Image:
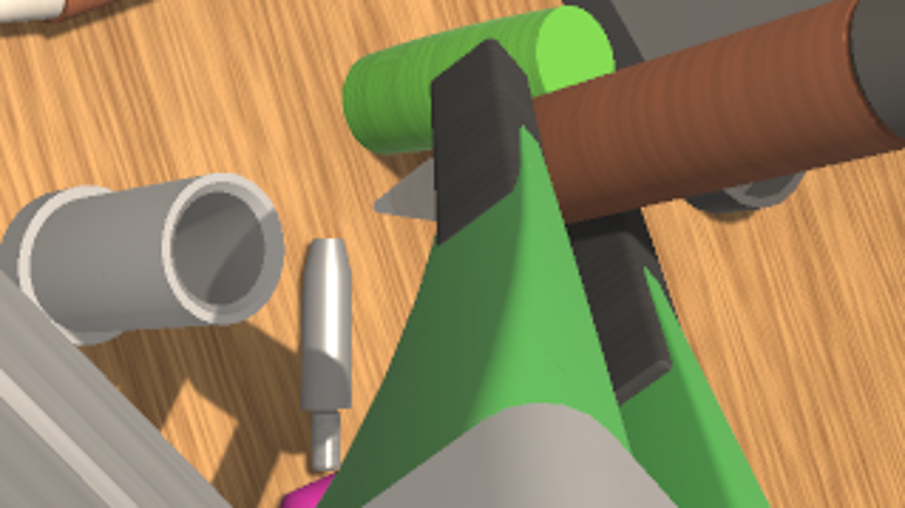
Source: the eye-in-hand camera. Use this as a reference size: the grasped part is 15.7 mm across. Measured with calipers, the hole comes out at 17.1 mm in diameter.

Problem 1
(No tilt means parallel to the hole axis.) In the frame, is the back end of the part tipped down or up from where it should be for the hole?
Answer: up
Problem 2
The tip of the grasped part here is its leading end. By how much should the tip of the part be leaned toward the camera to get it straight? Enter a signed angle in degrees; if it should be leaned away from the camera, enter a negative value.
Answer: 4°
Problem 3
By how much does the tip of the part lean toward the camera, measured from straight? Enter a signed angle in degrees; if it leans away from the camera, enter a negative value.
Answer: -4°
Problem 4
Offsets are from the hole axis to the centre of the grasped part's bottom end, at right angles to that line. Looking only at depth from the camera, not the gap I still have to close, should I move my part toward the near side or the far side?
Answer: Toward the near side.
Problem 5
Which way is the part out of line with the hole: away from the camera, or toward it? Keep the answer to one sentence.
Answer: It is out of line away from the camera.
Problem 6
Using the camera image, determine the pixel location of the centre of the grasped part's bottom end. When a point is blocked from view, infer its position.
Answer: (377, 207)
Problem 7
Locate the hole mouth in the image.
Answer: (225, 247)
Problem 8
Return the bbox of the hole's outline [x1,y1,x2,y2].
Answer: [178, 191, 269, 304]
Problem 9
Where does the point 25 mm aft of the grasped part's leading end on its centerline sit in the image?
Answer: (491, 176)
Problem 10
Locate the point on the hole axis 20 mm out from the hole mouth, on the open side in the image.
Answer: (304, 237)
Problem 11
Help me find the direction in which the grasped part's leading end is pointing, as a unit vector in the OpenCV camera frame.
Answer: [-0.60, 0.33, 0.73]
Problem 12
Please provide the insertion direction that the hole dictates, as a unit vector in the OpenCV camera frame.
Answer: [-0.66, 0.25, 0.71]
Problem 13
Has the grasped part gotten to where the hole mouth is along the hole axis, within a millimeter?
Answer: no
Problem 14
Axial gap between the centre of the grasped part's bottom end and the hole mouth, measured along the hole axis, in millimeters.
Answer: 32.9 mm
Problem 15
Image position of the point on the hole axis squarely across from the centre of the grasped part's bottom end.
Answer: (361, 230)
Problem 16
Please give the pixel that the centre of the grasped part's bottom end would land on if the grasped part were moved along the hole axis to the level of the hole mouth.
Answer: (241, 225)
